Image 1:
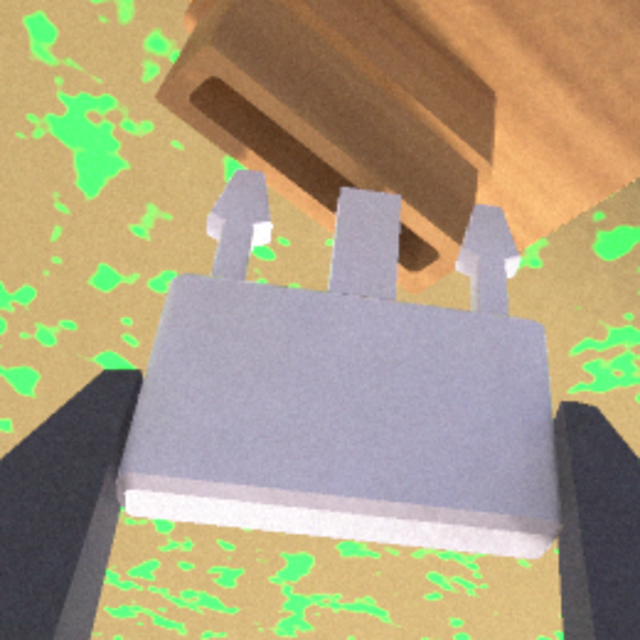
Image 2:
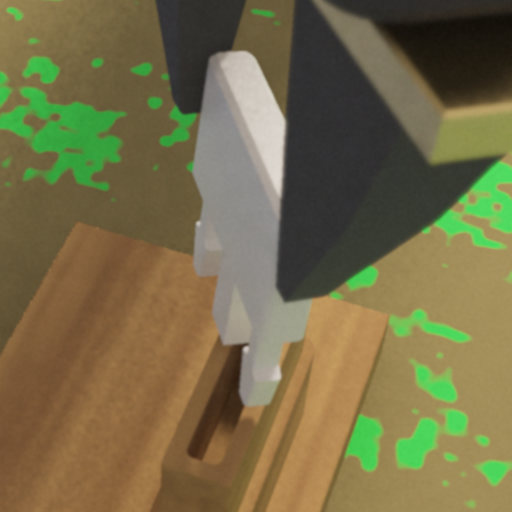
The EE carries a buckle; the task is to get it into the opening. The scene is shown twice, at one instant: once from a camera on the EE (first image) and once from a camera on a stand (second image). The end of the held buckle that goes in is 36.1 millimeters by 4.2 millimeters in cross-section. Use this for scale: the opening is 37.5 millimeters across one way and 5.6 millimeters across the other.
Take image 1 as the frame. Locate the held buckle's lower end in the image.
(369, 199)

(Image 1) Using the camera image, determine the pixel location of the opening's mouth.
(320, 181)

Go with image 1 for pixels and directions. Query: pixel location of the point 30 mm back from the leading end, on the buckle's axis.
(349, 427)

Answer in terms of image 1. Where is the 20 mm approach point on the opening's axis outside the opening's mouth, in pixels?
(285, 302)

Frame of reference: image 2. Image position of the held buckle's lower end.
(229, 329)

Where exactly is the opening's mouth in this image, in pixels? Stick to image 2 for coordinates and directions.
(241, 367)

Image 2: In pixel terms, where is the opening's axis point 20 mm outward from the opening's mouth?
(251, 284)

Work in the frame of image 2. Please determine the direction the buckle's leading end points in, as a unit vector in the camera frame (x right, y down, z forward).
[-0.10, 0.73, 0.67]

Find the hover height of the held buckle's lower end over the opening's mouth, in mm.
1.9 mm

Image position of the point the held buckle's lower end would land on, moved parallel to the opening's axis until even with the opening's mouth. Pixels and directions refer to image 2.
(229, 337)

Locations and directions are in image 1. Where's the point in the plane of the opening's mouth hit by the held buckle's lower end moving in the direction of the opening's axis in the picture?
(371, 189)

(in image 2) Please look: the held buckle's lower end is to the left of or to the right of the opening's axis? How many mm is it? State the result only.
Left, 2.5 mm

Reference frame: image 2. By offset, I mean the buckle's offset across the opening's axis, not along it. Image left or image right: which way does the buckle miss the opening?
Image left

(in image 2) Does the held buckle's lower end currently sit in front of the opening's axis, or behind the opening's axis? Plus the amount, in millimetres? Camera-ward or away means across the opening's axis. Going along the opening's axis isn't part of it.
Behind, 5.8 mm

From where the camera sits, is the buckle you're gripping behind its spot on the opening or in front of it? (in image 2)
Behind

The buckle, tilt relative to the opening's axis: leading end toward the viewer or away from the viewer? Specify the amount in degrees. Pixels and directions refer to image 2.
Toward, 7 deg

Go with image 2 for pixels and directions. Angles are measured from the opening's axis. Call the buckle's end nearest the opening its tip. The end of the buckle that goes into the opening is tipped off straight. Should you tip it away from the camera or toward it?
away

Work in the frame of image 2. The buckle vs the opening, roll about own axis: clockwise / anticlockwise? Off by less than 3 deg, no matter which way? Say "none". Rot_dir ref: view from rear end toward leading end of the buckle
Anticlockwise

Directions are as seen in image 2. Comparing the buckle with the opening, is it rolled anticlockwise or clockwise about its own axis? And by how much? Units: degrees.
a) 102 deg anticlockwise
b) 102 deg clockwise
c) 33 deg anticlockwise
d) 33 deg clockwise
c

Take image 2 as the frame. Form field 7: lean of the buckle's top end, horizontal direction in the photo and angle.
Right, 3°

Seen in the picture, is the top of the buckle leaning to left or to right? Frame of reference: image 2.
right

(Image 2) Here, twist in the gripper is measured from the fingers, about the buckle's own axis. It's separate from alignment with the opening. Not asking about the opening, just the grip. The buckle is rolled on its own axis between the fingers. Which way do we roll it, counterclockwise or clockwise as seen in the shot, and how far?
Counterclockwise, 5°

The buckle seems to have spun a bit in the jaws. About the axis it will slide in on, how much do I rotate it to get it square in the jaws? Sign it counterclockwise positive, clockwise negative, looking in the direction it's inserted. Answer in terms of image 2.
5°

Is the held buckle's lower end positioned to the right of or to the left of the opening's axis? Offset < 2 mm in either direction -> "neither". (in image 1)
Right
